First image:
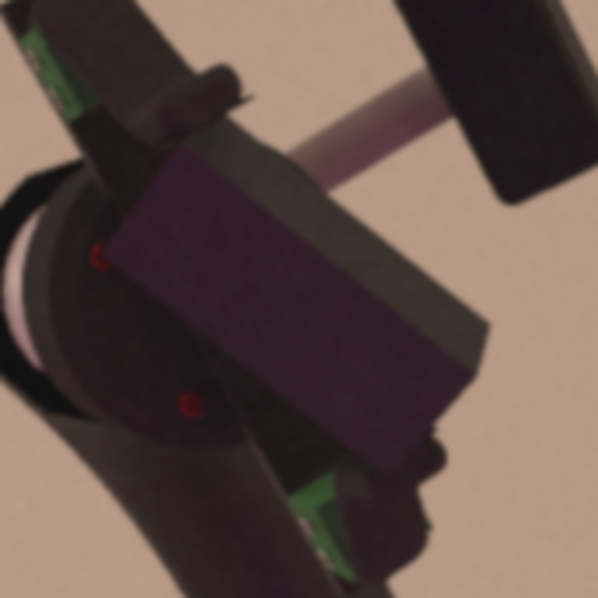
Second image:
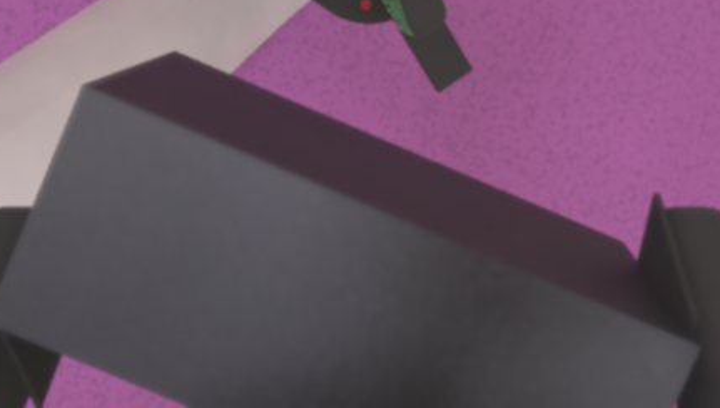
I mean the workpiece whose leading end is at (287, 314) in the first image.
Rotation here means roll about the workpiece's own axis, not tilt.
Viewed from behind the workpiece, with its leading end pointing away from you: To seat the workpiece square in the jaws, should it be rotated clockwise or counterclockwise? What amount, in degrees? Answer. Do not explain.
23 deg counterclockwise
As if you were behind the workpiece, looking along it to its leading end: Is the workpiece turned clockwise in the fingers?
Yes
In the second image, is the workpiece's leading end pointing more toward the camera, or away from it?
Away
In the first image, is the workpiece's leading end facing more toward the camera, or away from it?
Toward
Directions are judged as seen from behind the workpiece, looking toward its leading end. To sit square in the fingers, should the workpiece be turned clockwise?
No
